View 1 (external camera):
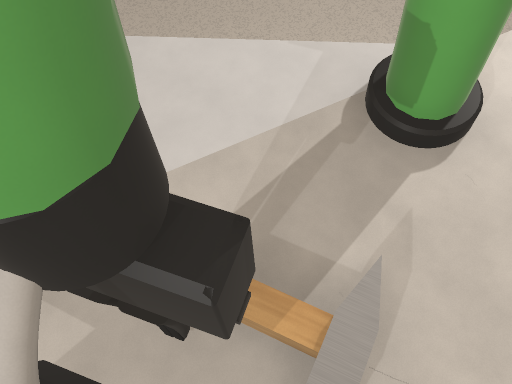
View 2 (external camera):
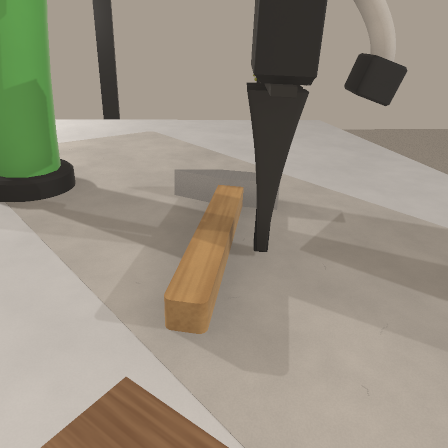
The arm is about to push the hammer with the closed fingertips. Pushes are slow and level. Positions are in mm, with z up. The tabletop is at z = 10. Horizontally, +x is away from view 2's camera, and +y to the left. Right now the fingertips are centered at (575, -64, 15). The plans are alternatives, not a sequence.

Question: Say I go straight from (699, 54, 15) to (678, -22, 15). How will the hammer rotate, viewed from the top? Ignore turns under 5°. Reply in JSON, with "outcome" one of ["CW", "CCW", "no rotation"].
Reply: {"outcome": "no rotation"}

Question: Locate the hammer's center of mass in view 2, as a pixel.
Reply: (234, 192)

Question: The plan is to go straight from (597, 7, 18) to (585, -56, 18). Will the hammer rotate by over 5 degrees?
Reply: Yes

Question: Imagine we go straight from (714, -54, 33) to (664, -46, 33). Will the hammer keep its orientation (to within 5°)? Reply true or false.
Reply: true

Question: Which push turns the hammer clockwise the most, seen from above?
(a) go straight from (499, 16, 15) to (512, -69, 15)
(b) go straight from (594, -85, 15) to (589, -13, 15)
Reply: (b)
